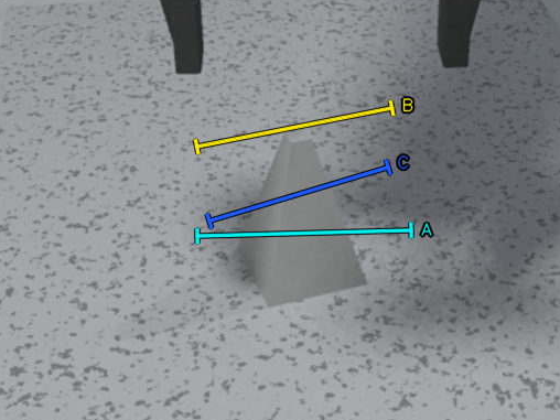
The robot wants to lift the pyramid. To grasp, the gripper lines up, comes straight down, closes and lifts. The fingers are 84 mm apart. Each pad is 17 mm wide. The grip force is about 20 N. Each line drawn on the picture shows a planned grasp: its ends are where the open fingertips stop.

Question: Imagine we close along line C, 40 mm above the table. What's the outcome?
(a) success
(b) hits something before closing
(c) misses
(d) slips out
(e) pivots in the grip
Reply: a
